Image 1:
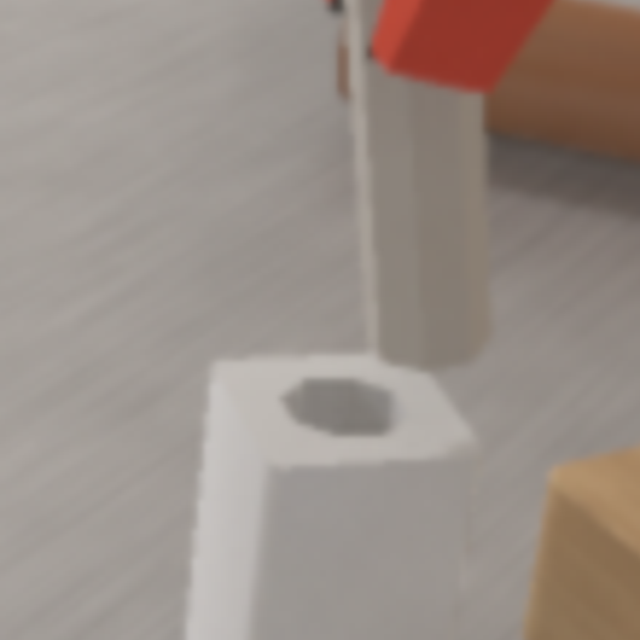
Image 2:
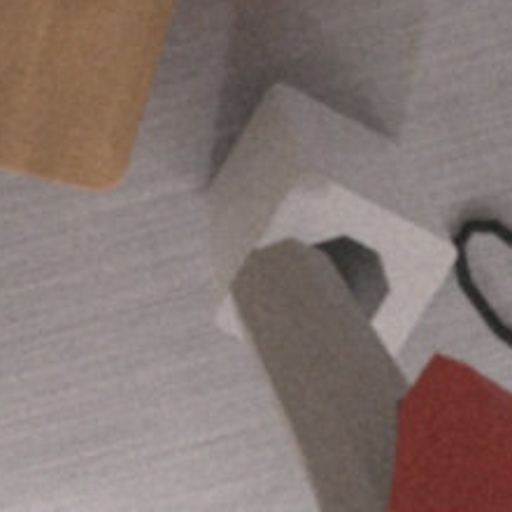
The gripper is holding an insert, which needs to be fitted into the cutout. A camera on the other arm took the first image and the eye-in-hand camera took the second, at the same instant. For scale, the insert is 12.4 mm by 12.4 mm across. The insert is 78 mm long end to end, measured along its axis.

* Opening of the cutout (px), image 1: x=344, y=406
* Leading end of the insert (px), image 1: x=428, y=339
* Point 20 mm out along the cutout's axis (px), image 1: x=366, y=236
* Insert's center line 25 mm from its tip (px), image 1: x=418, y=129
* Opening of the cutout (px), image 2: x=336, y=286
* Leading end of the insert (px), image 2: x=281, y=287
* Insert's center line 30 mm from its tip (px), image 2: x=369, y=452
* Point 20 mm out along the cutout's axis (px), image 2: x=364, y=373
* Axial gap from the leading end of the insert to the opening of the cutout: 7 mm
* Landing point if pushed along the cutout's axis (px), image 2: x=275, y=259
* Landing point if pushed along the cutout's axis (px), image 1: x=420, y=400

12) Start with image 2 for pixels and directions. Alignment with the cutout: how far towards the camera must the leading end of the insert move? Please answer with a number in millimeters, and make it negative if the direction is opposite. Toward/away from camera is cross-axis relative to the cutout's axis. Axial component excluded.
-6

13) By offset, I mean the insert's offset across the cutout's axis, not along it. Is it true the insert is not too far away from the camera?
Yes

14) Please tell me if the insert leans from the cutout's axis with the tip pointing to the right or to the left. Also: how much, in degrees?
Left, 9°

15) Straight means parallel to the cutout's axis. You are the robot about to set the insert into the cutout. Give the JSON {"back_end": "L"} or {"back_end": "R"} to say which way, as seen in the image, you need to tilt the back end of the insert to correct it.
{"back_end": "L"}

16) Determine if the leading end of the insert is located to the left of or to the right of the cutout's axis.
Left

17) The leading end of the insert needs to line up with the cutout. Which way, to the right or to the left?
Right

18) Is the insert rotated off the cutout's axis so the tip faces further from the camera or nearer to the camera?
Nearer

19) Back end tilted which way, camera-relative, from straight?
Away from the camera.

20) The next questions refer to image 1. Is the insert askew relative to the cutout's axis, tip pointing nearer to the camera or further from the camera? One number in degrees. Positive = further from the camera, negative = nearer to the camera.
6

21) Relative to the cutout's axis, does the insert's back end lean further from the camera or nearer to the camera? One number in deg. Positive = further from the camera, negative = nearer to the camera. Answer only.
-6
